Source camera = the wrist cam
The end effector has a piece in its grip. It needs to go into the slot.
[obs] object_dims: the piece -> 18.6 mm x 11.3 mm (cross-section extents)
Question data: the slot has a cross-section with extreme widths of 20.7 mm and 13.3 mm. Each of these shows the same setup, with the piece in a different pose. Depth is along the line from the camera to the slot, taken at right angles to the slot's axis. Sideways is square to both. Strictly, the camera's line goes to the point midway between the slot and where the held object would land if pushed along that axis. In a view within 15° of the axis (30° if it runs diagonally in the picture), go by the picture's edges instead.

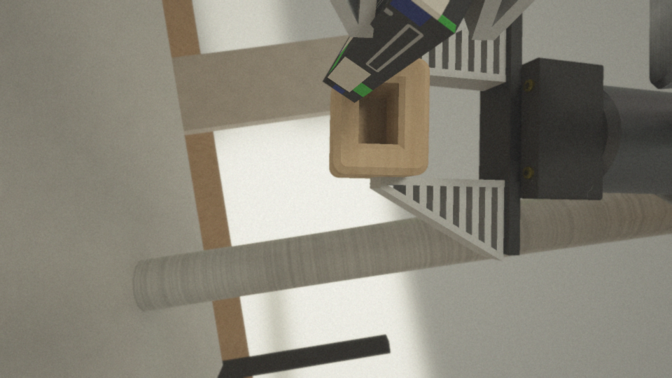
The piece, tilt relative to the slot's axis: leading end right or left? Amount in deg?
10° left
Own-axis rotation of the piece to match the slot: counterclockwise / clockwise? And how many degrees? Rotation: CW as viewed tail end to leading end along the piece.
29° counterclockwise
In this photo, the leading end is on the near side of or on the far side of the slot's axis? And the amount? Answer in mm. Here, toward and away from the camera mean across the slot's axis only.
5 mm to the far side
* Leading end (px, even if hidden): (353, 66)
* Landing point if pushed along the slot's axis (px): (349, 79)
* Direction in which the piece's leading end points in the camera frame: [-0.24, 0.00, 0.97]

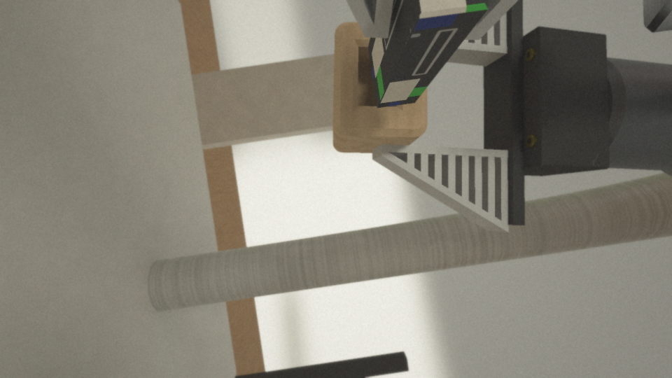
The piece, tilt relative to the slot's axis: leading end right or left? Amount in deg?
0°
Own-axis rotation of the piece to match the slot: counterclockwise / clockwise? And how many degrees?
9° clockwise
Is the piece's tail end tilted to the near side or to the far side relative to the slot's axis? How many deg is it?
0°
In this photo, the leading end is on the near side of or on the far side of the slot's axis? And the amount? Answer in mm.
4 mm to the near side
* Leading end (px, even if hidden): (390, 75)
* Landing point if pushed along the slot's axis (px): (384, 90)
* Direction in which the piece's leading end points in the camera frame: [0.00, 0.06, 1.00]

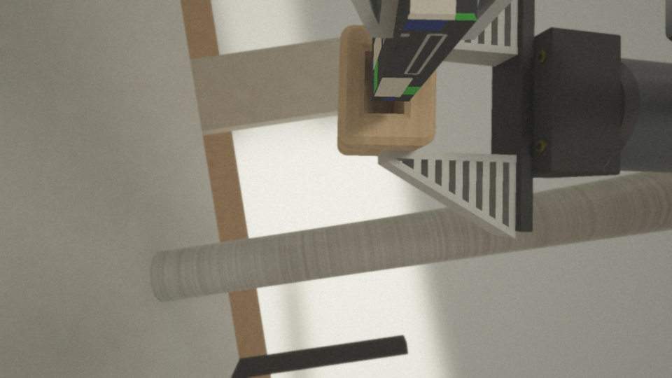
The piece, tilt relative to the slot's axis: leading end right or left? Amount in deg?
0°
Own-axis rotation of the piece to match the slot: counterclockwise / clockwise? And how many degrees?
0°
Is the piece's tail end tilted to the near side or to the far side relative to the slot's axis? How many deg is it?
0°
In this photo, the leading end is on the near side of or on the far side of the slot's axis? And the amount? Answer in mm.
0 mm
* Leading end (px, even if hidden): (390, 70)
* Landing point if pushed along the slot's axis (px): (385, 81)
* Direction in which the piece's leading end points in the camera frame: [0.00, 0.02, 1.00]

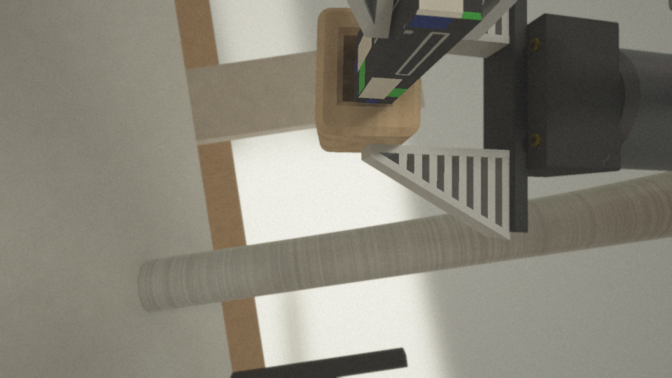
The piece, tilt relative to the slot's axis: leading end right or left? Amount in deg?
7° left
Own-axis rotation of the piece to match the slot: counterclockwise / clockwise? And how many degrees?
0°
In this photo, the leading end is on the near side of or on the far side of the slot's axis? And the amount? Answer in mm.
2 mm to the near side
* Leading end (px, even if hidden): (372, 72)
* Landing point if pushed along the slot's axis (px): (372, 74)
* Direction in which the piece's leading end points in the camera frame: [-0.12, 0.04, 0.99]

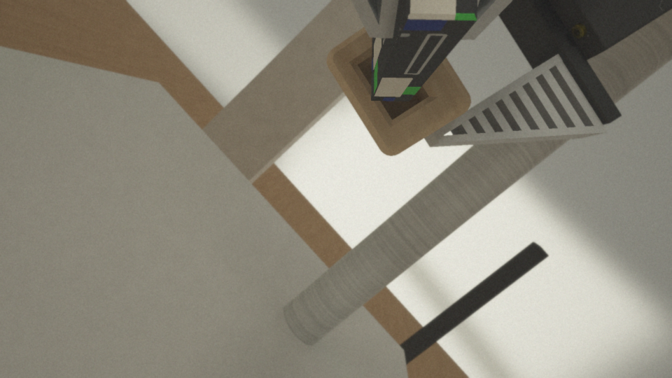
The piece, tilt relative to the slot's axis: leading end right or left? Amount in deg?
8° left
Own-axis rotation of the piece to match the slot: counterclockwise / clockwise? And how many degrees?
33° counterclockwise
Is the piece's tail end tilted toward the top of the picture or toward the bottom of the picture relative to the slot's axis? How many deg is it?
5° up
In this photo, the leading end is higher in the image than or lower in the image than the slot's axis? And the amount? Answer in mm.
2 mm higher
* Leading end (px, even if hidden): (390, 70)
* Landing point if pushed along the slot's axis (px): (390, 73)
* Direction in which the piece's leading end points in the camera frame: [0.00, 0.02, 1.00]

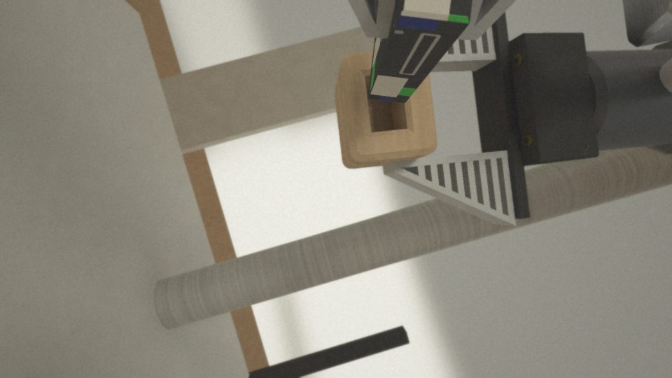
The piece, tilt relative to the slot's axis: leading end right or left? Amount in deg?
3° right
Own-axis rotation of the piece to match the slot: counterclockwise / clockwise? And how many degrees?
13° counterclockwise
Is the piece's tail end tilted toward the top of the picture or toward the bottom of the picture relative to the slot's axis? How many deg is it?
0°
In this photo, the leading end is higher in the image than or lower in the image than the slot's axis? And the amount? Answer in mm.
4 mm higher
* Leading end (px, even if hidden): (389, 70)
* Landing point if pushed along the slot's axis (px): (376, 91)
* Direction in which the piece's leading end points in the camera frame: [0.00, 0.02, 1.00]

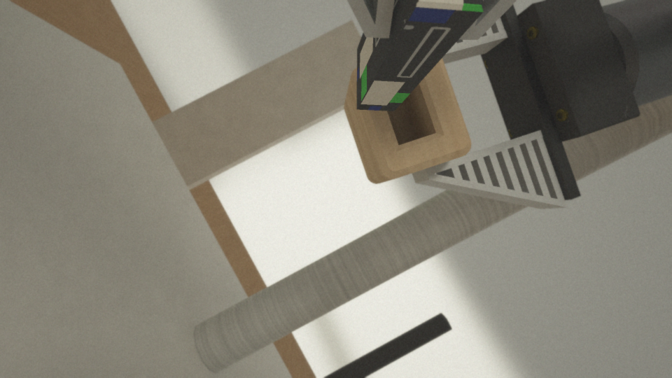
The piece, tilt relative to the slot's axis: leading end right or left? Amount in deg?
4° left
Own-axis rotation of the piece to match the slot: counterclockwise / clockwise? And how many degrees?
20° counterclockwise
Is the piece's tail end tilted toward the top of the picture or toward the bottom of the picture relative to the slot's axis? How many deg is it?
3° up
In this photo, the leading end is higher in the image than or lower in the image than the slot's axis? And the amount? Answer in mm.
5 mm higher
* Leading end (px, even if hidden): (375, 80)
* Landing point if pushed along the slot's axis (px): (369, 92)
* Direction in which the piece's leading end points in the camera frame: [-0.10, 0.10, 0.99]

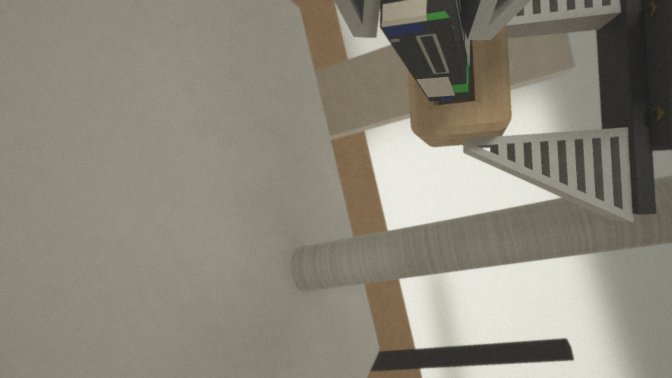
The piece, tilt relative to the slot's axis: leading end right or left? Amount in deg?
3° right
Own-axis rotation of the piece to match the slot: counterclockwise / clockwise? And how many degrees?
4° counterclockwise
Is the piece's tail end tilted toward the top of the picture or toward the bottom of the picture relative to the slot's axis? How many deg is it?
2° up
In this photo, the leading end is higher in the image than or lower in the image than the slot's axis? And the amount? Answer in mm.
4 mm lower
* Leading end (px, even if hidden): (450, 68)
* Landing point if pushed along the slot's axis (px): (453, 82)
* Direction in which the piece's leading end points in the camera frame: [0.38, 0.03, 0.92]
